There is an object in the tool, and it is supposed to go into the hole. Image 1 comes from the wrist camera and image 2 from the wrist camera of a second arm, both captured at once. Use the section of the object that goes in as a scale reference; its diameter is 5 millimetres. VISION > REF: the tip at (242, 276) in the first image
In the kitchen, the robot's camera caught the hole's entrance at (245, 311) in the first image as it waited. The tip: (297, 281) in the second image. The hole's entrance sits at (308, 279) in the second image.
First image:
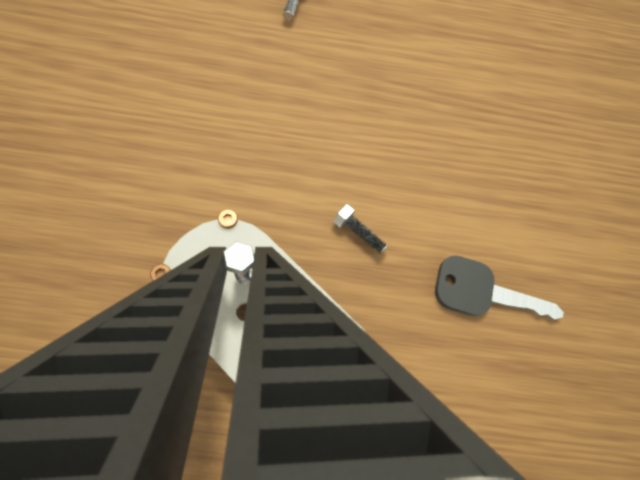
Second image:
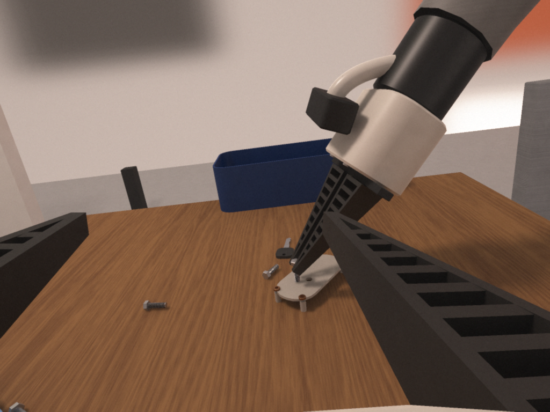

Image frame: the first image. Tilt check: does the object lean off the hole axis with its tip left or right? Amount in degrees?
Left, 0.9°

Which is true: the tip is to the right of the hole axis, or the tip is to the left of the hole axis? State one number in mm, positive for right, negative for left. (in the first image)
-1.5

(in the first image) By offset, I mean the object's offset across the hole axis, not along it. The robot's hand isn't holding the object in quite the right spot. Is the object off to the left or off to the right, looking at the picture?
It's off to the left.

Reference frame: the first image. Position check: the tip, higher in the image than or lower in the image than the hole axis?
Higher
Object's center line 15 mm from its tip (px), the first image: (240, 262)
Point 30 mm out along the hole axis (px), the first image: (238, 286)
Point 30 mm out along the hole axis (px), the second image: (305, 249)
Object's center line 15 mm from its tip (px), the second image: (295, 266)
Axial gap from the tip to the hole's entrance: 1.2 mm
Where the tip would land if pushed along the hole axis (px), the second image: (297, 282)
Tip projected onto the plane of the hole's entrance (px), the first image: (243, 277)

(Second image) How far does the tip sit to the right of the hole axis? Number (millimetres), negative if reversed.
-10.4
